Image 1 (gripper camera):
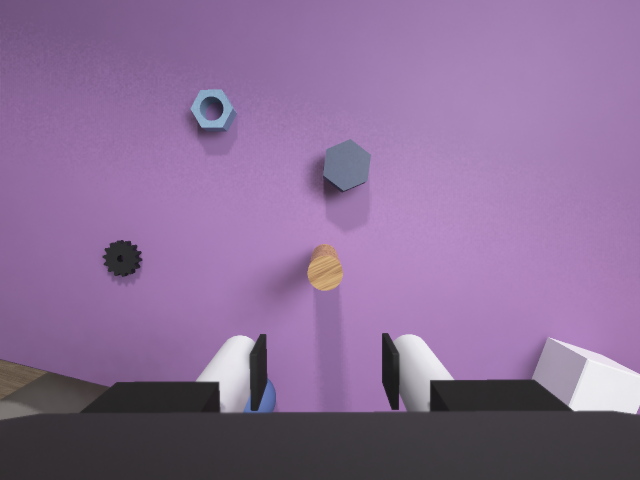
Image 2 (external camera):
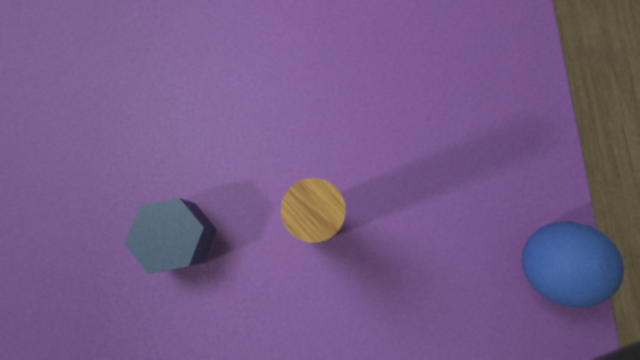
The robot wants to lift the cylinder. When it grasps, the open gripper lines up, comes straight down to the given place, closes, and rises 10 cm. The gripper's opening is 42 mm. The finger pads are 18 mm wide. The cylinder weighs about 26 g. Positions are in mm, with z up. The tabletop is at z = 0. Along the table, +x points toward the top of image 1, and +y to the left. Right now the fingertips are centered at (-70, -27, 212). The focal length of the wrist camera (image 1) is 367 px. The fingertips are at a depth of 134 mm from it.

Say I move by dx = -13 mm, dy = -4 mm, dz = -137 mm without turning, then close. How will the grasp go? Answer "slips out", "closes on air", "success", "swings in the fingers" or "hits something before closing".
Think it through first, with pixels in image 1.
Open fingertips: (301, 301) and (357, 301)
Their height above the table: 75 mm
Way in: clear.
Between the pads: nothing. They close 3 mm to the side of it.
Answer: closes on air

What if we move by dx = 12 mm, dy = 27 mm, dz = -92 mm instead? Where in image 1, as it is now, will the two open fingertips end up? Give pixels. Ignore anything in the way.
(245, 279) and (313, 279)
